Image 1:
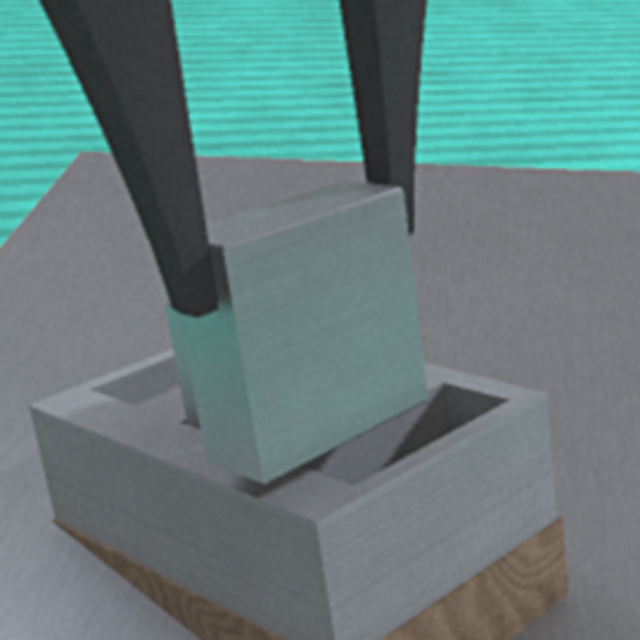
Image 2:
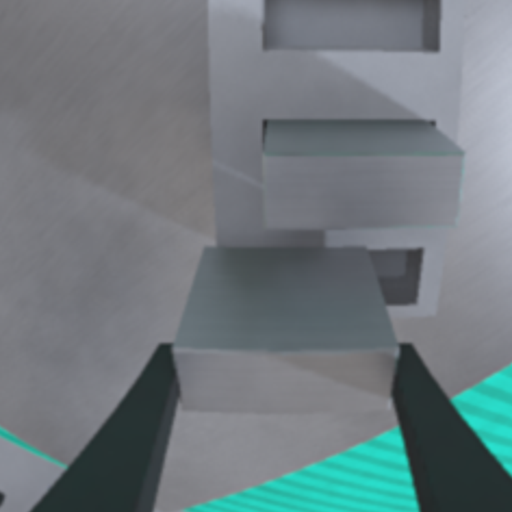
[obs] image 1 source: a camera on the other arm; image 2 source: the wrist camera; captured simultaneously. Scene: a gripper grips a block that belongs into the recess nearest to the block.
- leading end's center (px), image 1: [321, 431]
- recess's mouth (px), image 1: [403, 429]
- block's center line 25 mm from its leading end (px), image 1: [306, 329]
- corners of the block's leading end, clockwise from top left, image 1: [211, 463], [370, 386], [424, 401], [264, 484]
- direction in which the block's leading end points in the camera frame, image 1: [0.10, 0.94, 0.31]
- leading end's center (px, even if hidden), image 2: [285, 274]
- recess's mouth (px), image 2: [344, 279]
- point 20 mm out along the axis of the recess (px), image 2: [351, 313]
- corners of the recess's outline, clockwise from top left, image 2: [264, 250], [424, 247], [417, 304], [265, 308]
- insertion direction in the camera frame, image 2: [0.00, -0.25, 0.97]
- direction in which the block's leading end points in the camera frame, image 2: [0.00, -0.25, 0.97]
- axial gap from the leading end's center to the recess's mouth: 6.1 mm
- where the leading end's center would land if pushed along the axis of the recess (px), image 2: [285, 265]
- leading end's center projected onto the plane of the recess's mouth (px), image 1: [325, 455]
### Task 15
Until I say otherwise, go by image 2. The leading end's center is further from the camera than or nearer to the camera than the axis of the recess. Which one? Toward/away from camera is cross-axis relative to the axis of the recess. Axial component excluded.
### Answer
nearer
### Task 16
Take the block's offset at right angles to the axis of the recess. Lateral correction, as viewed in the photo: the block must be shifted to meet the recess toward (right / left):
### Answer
Right
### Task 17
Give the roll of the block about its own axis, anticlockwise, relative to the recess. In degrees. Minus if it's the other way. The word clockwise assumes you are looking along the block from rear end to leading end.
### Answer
0
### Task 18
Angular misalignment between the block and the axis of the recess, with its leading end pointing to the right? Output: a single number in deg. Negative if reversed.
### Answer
0
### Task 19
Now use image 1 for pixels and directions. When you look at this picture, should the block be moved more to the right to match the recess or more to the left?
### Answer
right
